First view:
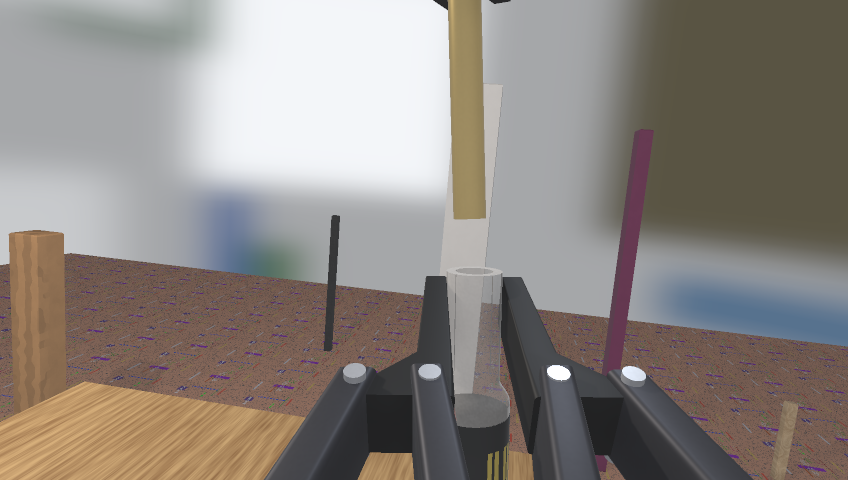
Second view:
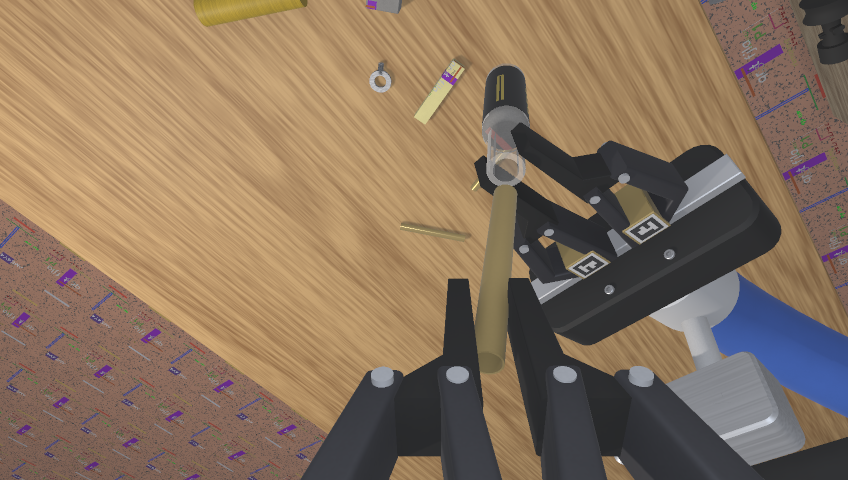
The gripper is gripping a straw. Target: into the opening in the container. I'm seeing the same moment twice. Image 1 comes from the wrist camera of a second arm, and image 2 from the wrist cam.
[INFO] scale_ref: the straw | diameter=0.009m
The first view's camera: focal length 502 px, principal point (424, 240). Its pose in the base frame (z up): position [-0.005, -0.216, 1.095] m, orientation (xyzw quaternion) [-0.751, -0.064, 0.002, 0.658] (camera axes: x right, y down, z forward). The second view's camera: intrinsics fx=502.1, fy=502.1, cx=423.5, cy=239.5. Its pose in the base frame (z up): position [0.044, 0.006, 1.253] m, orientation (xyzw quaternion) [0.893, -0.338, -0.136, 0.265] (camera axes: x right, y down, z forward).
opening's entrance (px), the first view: (474, 271)
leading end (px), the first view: (469, 218)
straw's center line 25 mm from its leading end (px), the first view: (467, 126)
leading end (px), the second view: (505, 194)
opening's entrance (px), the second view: (505, 170)
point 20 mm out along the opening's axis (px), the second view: (506, 196)
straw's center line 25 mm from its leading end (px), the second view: (501, 232)
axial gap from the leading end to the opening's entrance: 0.0149 m
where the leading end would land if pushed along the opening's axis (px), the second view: (505, 175)
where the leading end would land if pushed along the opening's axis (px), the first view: (468, 271)

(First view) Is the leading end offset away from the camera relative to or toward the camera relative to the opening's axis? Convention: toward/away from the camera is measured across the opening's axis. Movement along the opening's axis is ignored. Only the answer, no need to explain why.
toward

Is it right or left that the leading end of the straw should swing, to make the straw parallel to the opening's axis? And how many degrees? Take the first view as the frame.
2.6° left

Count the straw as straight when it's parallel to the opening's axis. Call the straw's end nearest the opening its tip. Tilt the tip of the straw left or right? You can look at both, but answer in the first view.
Left

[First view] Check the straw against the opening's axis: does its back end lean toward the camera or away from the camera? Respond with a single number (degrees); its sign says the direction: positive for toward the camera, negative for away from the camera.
-2.0

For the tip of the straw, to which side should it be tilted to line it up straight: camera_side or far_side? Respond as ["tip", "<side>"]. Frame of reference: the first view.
["tip", "far_side"]
